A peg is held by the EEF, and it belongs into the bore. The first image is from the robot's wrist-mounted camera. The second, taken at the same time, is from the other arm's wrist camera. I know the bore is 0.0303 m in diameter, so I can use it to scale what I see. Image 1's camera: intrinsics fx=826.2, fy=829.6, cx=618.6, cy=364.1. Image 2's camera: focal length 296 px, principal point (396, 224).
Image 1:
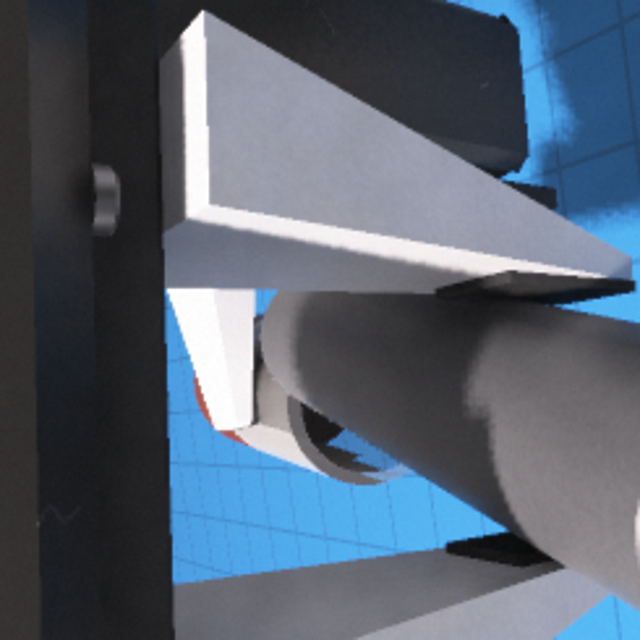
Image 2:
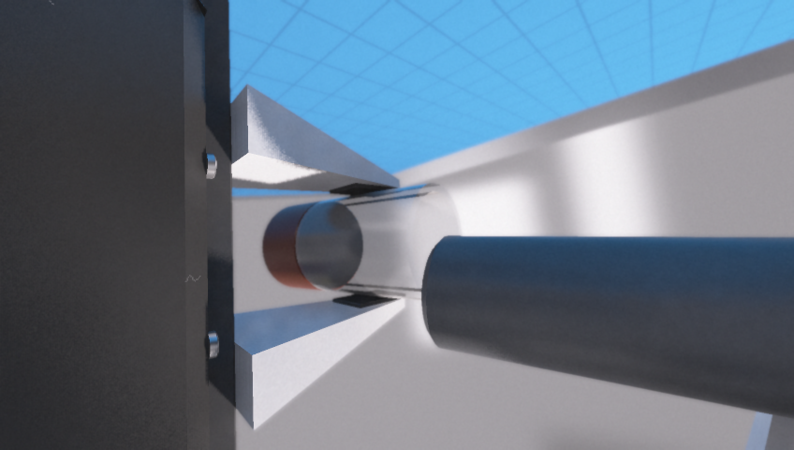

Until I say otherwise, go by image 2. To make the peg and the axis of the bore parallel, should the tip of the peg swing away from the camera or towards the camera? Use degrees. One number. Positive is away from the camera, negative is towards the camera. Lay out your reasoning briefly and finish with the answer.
If it were straight, the peg would be seen about 63° from end-on
It's seen about 70° from end-on
Its rear end leans 70 - 63 = 7° away from the camera, so its tip points towards the camera
So: 7
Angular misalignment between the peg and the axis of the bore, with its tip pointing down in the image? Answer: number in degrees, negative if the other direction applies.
-2
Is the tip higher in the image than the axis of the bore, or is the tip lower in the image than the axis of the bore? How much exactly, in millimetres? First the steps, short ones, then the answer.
Tip at (440, 289), bore at (439, 241)
Gap along the axis ≈ 6.4 mm
Pushed straight in, it lands at (418, 288)
Its miss has a component of 46.5 px down in the image
Scale that way ≈ 3.58 px/mm
Offset = 46.5 / 3.58 = 13.0 mm
So: 13.0 mm lower
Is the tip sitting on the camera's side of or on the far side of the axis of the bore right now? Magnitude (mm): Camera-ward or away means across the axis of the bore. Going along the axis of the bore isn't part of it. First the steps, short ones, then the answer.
Image 2: tip at (440, 289), bore at (439, 241)
Image 1: tip at (331, 335), bore at (374, 399)
Let g be the gap along the axis, d the offset away from image 2's camera, and s the offset downward in image 2
s ≈ 13.0 mm
In image 2 it looks -0.3 mm out along the axis: 0.89 g + 0.46 d - 0.04 s = -0.3
In image 1 it looks -10.6 mm across the axis (down is positive): 0.99 d + 0.11 s = -10.6
Solving: g = 6.5 mm, d = -12.2 mm
So: 12.2 mm to the camera's side
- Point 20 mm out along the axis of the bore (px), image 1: (420, 407)
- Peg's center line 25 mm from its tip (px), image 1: (383, 355)
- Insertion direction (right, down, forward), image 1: [-0.66, -0.05, 0.75]
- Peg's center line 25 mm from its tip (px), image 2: (553, 300)
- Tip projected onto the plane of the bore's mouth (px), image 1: (318, 334)
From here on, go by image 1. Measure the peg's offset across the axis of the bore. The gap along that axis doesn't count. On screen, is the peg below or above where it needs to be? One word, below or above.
above
